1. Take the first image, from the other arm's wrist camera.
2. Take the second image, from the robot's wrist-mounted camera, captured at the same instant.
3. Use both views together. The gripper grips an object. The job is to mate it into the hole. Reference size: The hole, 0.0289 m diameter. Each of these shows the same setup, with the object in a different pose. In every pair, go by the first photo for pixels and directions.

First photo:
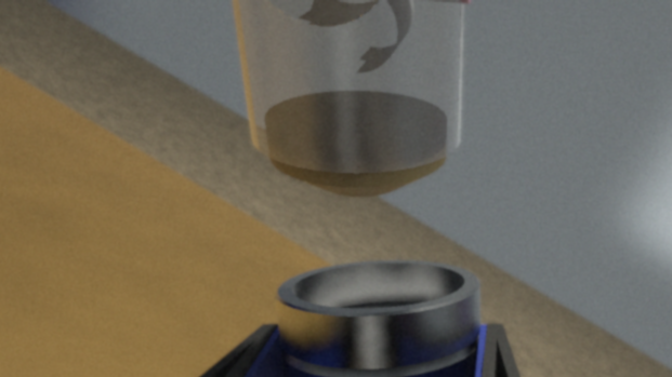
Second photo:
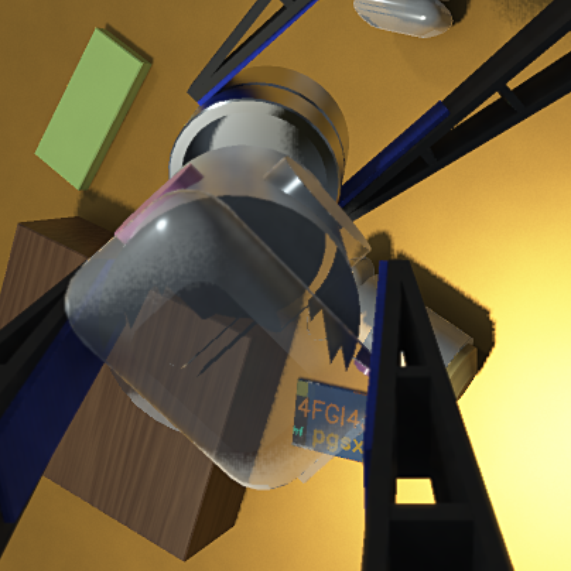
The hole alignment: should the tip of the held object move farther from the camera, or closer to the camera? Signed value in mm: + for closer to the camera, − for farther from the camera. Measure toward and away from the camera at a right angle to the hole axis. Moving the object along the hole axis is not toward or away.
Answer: -0.1
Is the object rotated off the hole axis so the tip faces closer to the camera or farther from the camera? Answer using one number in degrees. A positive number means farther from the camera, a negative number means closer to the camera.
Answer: 16
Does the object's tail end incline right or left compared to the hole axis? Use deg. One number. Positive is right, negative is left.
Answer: 1
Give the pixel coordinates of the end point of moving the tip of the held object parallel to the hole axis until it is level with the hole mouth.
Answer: [368, 283]

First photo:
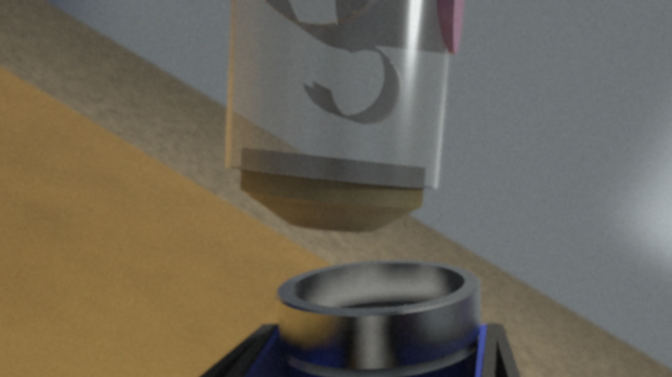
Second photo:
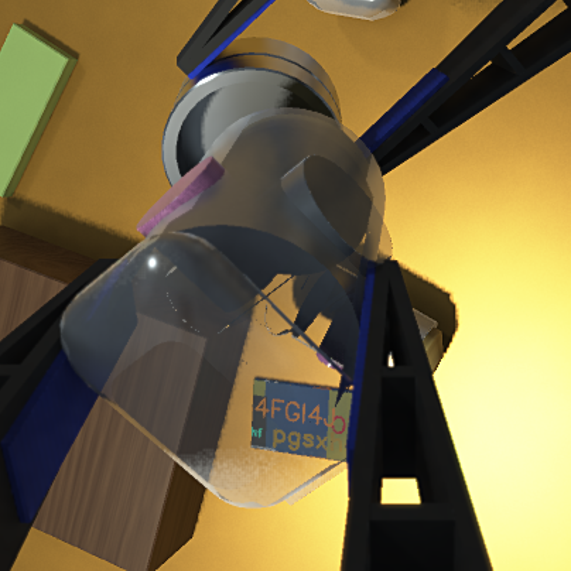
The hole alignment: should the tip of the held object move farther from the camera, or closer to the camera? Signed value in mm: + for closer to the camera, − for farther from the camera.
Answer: -4.7
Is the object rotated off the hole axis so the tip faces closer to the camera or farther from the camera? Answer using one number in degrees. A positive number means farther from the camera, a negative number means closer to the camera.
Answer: -5
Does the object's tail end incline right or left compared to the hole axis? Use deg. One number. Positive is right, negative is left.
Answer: 8
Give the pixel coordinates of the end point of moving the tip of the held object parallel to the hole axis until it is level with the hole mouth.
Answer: [337, 293]

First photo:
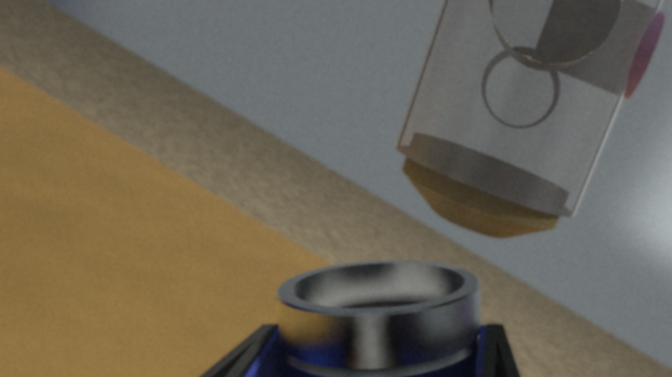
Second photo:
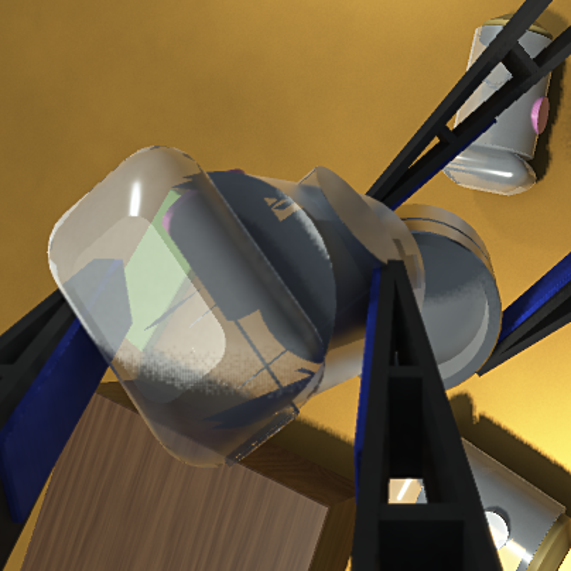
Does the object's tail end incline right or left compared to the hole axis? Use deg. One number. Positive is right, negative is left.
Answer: 21
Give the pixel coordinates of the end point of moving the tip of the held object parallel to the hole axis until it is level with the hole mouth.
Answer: [471, 279]
